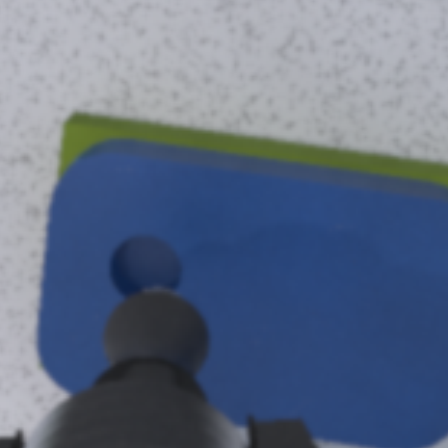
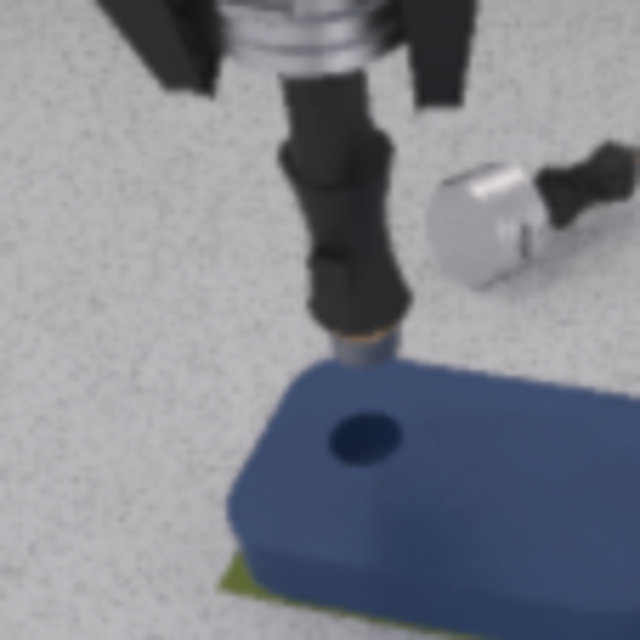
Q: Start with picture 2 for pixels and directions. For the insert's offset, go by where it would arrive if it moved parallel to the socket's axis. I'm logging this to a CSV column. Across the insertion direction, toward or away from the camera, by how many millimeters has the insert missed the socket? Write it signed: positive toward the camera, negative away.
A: 3
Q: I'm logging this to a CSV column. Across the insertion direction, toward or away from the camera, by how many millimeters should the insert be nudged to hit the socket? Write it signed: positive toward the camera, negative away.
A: -3
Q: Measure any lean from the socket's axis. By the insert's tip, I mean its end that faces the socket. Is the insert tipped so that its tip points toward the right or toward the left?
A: Its tip points toward the left.
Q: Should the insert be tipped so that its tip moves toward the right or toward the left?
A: Its tip should move toward the right.
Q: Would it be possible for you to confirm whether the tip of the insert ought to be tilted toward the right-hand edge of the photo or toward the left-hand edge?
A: It ought to be tilted toward the right-hand edge.
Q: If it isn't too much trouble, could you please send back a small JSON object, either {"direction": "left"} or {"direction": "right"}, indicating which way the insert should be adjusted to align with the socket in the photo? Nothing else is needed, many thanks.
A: {"direction": "left"}
